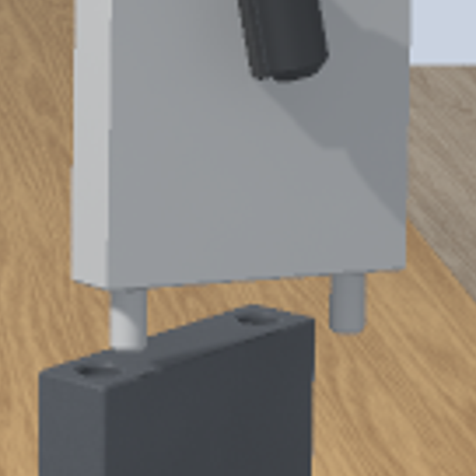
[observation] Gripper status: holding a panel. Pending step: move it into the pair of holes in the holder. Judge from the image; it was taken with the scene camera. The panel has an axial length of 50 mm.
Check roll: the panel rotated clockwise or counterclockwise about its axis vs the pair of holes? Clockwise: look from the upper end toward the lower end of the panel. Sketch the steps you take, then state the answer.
Across its lower end, its midline runs from [112, 351] to [361, 330]
Matched to the pair of holes, that would run from [146, 358] to [327, 324]
So it's rolled about 20° clockwise
Final answer: clockwise
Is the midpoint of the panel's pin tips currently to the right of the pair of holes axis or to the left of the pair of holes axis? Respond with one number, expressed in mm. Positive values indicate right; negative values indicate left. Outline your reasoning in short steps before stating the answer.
Lower end at [239, 341], pair of holes at [181, 343]
Gap along the axis ≈ 3.6 mm
Pushed straight in, it lands at [239, 366]
Its miss has a component of 58.3 px right
Scale that way ≈ 7.37 px/mm
Offset = 58.3 / 7.37 = 7.9 mm
Final answer: 7.9
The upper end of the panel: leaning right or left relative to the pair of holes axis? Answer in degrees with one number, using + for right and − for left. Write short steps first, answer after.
Lower end at [239, 341]
30 mm back along its center line: [243, 118]
If it were straight, that would be at [243, 122]
The difference has a component of 0.2 px right
At about 7.53 px/mm, that's 0.2 / 7.53 = 0.0 mm
Its upper end leans asin(0.0 / 30) = 0° that way
Final answer: 0
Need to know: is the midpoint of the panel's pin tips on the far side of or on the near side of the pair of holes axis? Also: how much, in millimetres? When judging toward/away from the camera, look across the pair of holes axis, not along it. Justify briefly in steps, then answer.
Lower end at [239, 341], pair of holes at [181, 343]
Gap along the axis ≈ 3.6 mm
Pushed straight in, it lands at [239, 366]
Its miss has a component of 22.4 px to the near side
Scale that way ≈ 2.06 px/mm
Offset = 22.4 / 2.06 = 10.9 mm
Final answer: near side, 10.9 mm
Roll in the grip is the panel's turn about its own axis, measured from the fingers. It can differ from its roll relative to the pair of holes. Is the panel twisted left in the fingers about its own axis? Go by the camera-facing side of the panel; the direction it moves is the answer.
no
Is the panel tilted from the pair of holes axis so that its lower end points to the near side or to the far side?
near side
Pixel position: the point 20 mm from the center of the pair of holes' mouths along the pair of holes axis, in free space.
[183, 201]
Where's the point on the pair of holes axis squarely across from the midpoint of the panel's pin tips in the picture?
[181, 318]
